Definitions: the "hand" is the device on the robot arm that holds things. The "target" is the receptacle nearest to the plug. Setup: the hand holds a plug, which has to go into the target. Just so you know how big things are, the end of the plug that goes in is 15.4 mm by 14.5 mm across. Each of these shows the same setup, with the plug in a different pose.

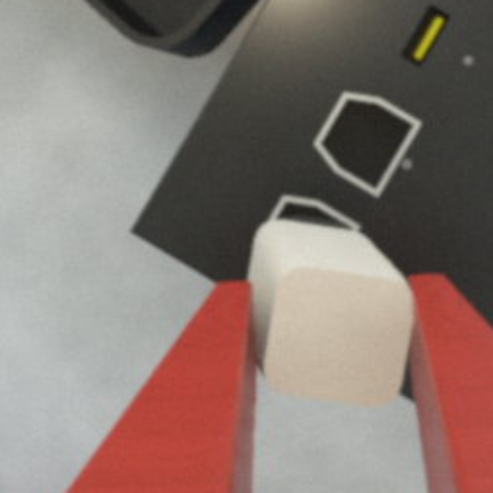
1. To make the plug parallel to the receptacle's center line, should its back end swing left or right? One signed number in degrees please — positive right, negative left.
-8
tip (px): (296, 259)

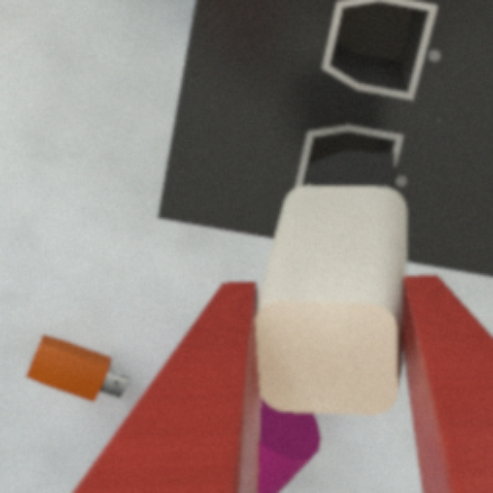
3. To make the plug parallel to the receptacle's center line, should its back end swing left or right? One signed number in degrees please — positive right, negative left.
7
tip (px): (352, 192)
